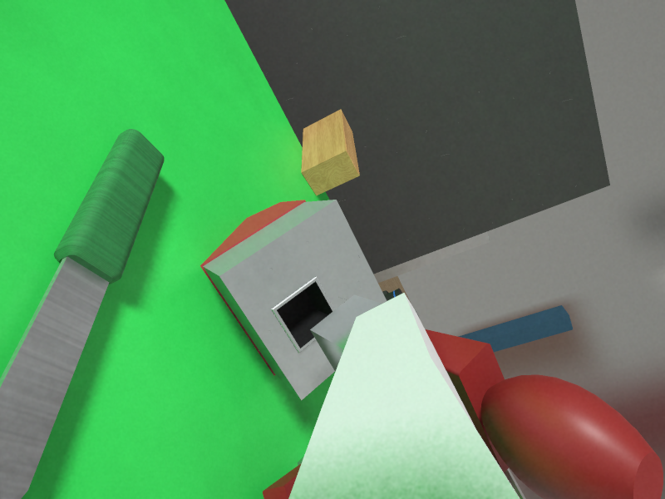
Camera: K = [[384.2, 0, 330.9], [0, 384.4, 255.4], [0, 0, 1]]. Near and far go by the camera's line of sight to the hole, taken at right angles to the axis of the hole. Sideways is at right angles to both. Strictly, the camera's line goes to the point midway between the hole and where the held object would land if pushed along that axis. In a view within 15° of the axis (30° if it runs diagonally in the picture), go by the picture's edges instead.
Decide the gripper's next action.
It's lined up and straight, so slide it straight in.

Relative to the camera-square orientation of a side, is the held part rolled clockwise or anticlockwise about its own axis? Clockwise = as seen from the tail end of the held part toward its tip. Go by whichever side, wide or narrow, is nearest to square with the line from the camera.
Clockwise

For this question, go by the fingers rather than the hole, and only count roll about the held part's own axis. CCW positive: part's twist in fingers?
-6°

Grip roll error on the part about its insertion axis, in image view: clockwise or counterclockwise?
clockwise

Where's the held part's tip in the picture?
[344, 333]

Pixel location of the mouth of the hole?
[308, 314]

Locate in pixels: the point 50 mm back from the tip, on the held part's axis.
[448, 385]

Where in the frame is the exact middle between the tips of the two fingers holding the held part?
[418, 361]

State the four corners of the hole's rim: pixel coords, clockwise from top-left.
[276, 310], [315, 281], [337, 319], [300, 348]

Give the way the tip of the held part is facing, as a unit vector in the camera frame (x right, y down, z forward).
[-0.48, -0.08, 0.87]

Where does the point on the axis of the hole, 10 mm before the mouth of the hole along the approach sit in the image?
[318, 320]

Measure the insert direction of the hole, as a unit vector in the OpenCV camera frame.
[-0.48, -0.09, 0.87]

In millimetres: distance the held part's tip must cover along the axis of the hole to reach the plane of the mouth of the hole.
30.0 mm

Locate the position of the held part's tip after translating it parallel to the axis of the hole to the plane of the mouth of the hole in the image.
[308, 315]
